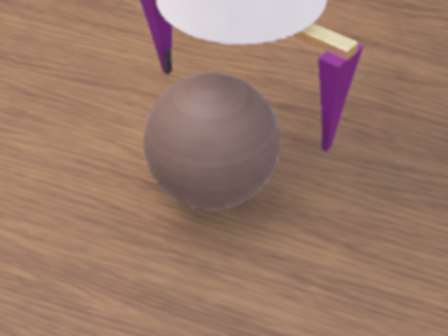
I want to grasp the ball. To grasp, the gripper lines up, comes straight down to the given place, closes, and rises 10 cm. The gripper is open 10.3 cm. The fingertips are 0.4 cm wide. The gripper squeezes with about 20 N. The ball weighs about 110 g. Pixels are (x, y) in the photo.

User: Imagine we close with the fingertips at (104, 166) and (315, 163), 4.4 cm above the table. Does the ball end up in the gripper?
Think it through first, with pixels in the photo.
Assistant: Way in: clear.
The fingers overlap it by 1.4 cm from their tips.
They meet a corner or a slope.
That's too steep for friction to hold.
Answer: No
